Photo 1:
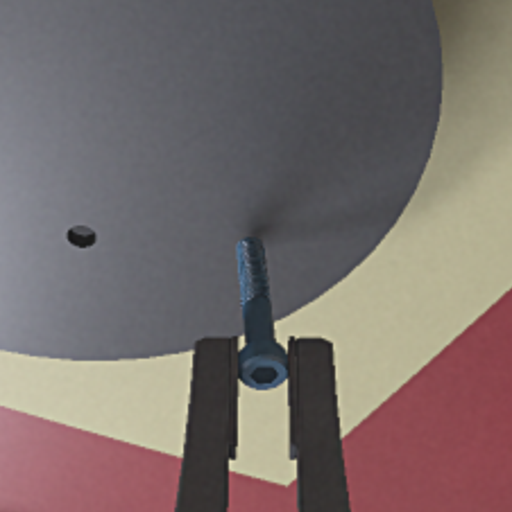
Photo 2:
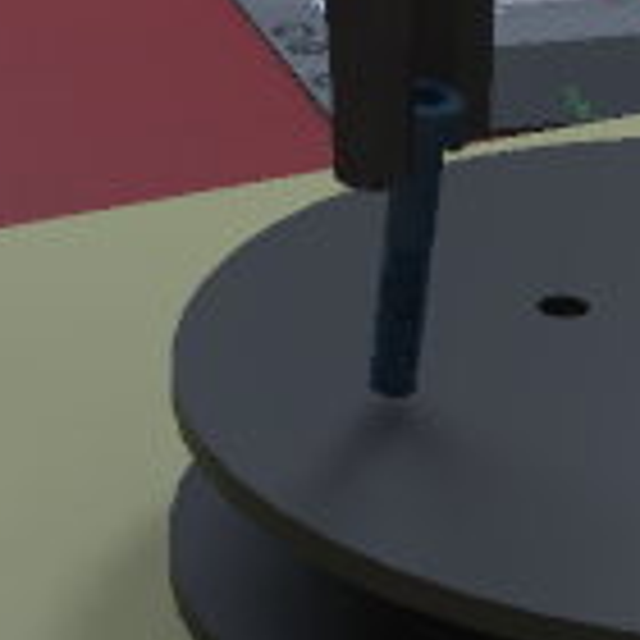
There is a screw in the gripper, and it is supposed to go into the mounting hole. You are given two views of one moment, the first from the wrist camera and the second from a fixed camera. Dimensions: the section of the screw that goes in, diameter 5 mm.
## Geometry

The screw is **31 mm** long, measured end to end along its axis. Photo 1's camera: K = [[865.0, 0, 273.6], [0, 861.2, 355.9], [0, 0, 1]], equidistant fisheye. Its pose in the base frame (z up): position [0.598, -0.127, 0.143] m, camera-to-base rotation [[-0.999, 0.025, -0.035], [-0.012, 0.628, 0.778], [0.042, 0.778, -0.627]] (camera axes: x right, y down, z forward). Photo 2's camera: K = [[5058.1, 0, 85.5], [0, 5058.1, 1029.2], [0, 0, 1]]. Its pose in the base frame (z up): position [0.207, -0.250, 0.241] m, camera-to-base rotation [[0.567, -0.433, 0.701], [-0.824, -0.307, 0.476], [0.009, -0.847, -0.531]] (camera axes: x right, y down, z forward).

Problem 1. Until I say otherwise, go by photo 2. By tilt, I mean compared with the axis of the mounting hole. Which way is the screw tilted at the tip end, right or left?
Left

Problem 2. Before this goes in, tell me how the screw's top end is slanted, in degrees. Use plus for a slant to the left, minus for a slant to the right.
-3°

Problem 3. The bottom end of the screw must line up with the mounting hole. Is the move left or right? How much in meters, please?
right, 0.0164 m

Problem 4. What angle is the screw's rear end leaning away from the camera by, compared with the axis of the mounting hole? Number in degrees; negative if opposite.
-5

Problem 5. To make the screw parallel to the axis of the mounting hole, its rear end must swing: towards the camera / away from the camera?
away

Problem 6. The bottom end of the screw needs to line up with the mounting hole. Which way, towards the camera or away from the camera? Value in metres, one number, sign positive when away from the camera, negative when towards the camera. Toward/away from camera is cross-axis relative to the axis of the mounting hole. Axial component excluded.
0.0251

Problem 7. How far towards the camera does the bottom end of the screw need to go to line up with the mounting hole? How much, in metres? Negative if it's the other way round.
-0.0251
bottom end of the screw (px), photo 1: (250, 246)
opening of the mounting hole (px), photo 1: (81, 236)
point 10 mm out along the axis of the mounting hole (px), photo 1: (75, 276)
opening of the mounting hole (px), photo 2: (562, 306)
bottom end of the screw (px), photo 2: (392, 386)
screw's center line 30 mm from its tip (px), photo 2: (423, 107)
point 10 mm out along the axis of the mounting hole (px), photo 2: (568, 214)
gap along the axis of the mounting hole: 0.0019 m
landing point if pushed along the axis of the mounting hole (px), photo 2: (392, 404)
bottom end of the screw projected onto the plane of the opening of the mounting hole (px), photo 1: (249, 239)

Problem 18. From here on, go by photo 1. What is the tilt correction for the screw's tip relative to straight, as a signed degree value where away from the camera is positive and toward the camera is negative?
-6°

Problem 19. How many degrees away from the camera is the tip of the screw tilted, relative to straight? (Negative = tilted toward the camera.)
6°
